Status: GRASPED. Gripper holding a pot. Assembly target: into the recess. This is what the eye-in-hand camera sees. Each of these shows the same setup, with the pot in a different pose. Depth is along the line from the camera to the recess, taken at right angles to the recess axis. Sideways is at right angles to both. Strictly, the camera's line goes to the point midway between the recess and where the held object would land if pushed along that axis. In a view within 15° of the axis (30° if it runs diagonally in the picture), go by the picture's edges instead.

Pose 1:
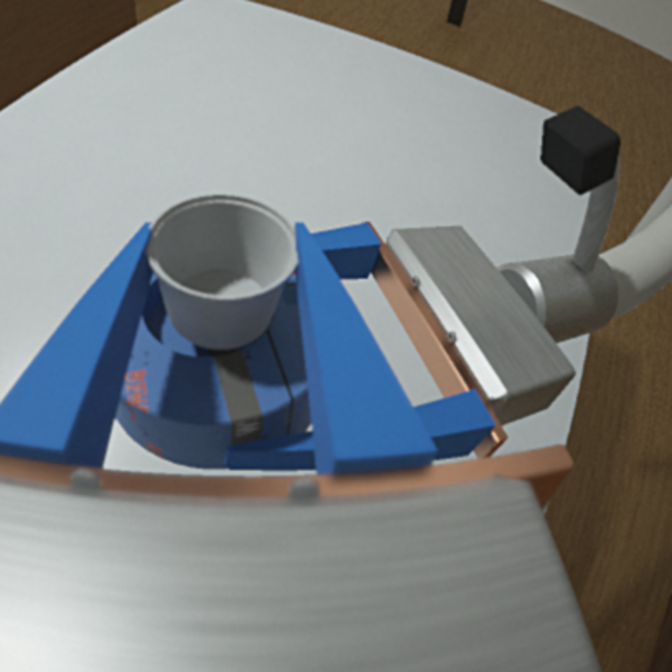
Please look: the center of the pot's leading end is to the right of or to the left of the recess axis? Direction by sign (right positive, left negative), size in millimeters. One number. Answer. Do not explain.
+4
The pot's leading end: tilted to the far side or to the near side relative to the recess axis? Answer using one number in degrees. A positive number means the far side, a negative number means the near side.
+2

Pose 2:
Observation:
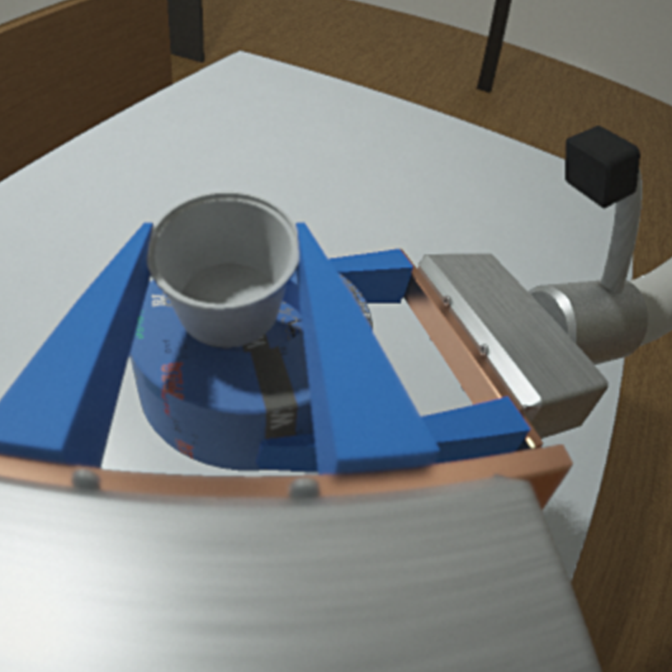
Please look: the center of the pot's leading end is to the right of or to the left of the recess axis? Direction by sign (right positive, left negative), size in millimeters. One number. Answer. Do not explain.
-6
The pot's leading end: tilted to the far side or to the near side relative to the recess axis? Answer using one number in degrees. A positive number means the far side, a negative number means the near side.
+16

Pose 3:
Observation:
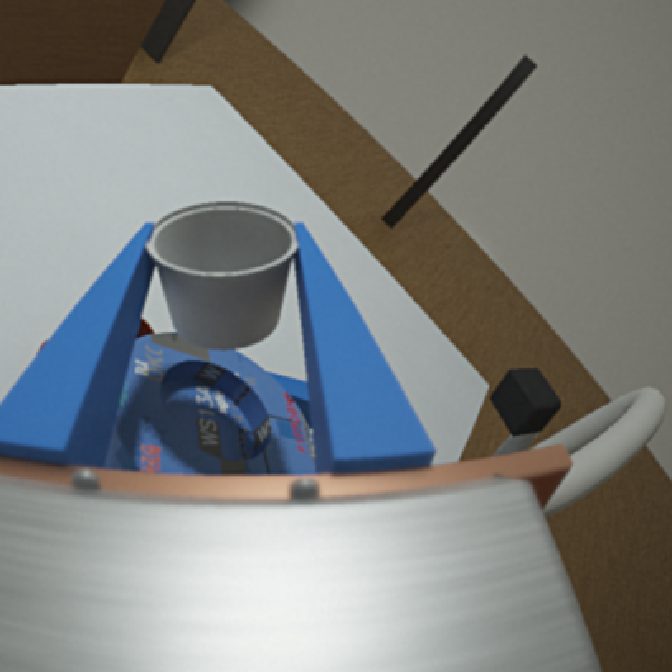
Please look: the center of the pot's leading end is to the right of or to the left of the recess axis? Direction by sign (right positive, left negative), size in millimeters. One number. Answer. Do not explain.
-18
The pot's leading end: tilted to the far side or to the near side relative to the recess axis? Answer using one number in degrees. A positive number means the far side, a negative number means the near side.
+14

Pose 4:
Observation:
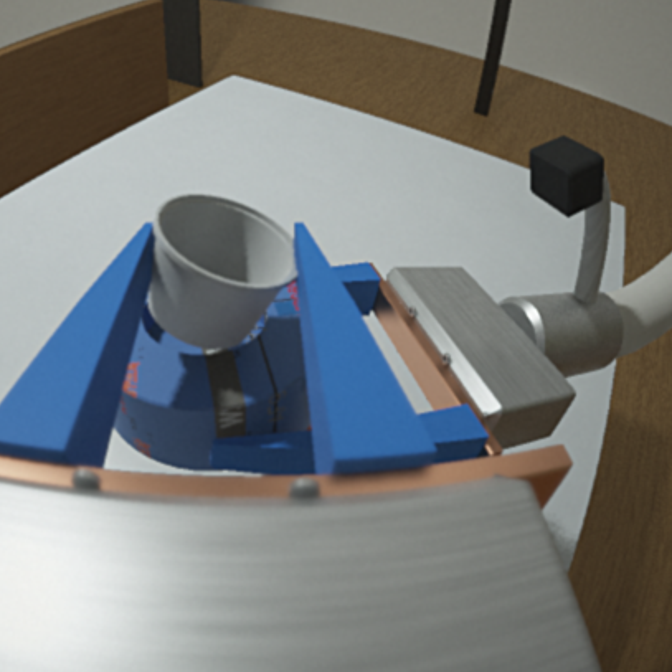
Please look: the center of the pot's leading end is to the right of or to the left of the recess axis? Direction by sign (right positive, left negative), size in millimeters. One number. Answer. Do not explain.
-1
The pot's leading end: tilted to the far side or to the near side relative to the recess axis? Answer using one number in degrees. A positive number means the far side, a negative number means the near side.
+5

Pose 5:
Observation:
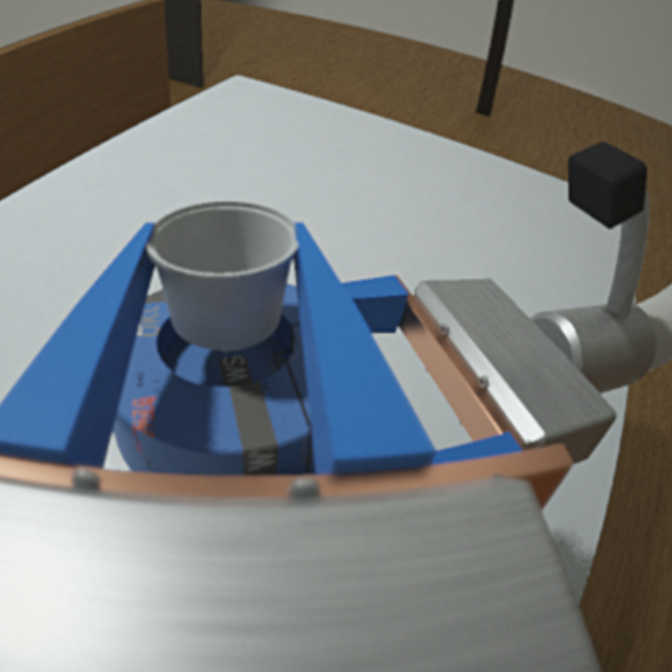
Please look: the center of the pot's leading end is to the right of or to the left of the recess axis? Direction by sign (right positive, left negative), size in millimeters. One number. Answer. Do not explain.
0
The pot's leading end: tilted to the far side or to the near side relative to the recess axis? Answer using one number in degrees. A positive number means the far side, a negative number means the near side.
0

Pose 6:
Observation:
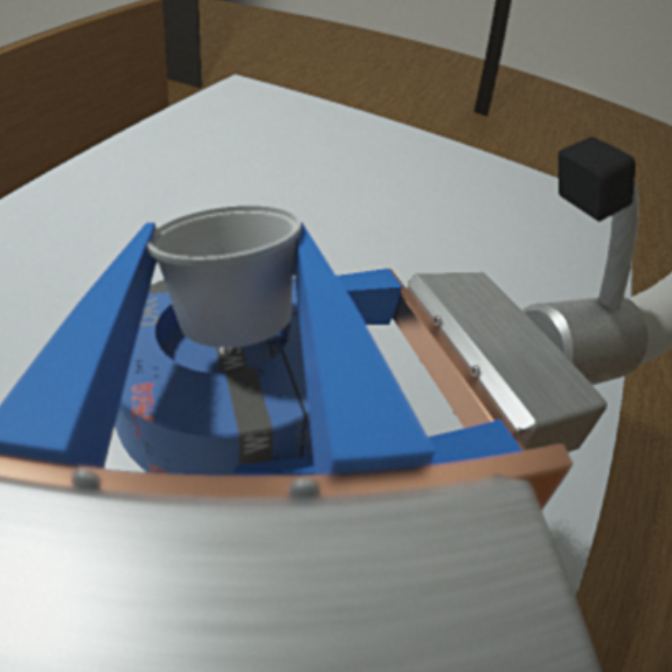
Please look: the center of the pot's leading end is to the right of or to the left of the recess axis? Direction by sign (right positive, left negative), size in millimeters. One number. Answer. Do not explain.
+4
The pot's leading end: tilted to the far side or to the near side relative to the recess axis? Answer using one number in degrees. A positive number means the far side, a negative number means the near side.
-9

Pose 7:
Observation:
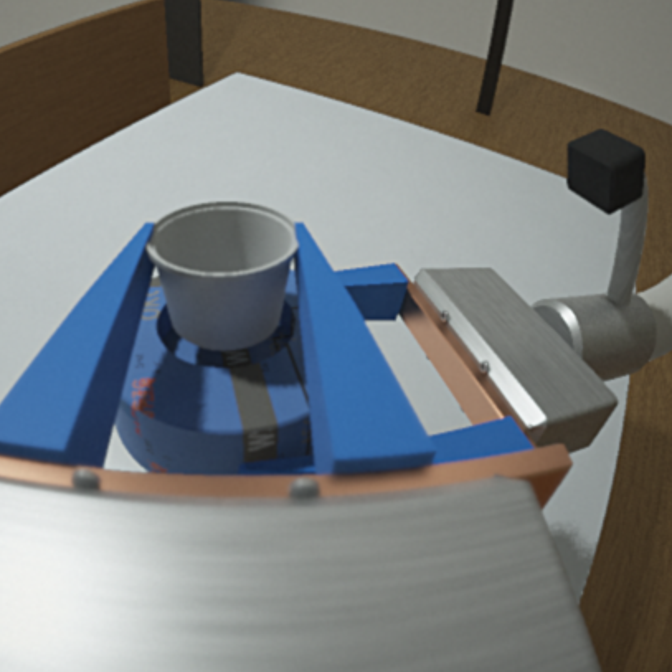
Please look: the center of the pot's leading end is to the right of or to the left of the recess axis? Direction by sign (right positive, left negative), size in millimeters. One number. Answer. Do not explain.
0
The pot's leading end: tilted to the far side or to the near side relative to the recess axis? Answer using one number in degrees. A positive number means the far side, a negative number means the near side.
0

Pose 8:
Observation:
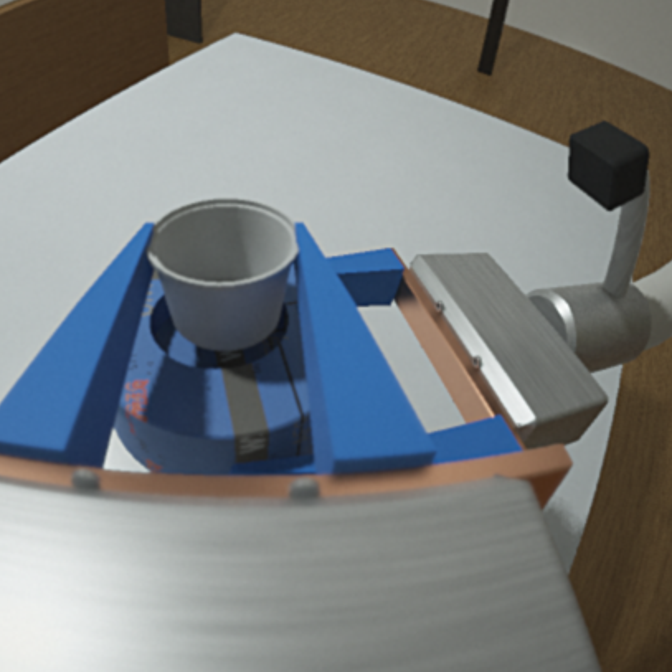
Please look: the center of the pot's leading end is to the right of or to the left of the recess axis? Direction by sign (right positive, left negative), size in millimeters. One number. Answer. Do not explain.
+3
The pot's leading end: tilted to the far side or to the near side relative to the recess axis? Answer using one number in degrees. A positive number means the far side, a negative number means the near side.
0
